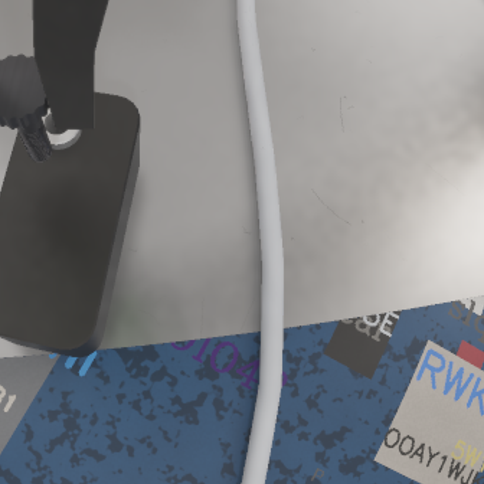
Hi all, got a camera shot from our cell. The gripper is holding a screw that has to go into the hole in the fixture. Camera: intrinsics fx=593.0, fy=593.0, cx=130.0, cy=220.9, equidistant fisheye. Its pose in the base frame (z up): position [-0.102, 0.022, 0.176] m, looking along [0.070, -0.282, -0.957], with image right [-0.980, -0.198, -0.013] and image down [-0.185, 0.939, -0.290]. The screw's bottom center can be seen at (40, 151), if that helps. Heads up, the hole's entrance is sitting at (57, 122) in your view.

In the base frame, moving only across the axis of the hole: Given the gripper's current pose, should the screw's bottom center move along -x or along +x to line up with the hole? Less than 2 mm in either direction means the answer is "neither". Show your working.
Move right ≈ 6.3 mm, along [-0.86, -0.51, 0.00]
Move to the far side ≈ 12.0 mm, along [0.51, -0.86, 0.00]
x: 6.3 × -0.86 + 12.0 × 0.51 = 0.7 mm
Answer: neither

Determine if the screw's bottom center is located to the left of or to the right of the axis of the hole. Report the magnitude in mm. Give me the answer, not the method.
left, 6.3 mm

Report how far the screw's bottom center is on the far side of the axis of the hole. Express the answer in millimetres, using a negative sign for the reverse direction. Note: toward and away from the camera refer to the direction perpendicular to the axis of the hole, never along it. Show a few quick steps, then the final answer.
Bottom at (40, 151), hole at (57, 122)
Gap along the axis ≈ 11.6 mm
Pushed straight in, it lands at (47, 169)
Its miss has a component of 41.2 px to the near side
Scale that way ≈ 3.42 px/mm
Offset = 41.2 / 3.42 = 12.0 mm
Answer: -12.0

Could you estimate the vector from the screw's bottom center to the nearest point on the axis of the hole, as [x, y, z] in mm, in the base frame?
[0.7, -13.6, 0.0]

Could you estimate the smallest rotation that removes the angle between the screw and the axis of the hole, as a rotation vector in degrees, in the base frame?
[1, 0, 0]

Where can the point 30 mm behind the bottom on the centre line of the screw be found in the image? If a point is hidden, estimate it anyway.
(17, 92)

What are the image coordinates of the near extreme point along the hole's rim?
(61, 134)

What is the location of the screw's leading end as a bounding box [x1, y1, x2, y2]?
[28, 140, 52, 162]

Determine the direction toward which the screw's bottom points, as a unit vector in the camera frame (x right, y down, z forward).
[0.01, 0.28, 0.96]

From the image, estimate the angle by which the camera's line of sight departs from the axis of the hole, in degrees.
28°

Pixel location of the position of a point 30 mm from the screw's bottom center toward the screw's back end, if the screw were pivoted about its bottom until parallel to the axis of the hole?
(17, 90)
